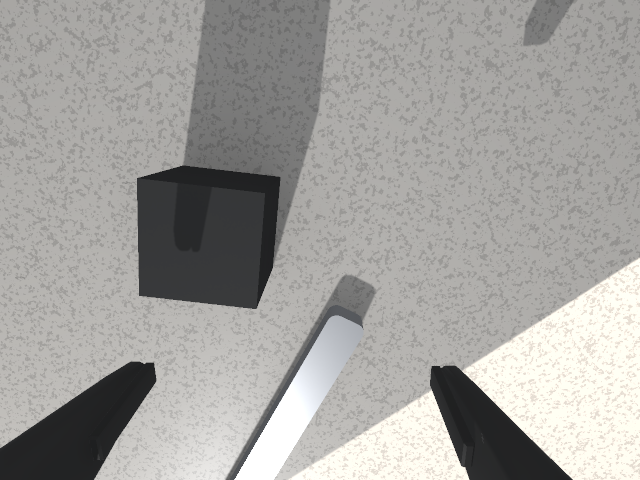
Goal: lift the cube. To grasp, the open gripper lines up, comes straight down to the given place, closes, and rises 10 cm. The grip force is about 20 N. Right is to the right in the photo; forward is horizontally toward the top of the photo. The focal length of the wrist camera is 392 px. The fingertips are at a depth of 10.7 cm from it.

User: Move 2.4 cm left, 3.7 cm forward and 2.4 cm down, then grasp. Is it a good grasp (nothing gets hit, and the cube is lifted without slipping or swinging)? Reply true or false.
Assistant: true
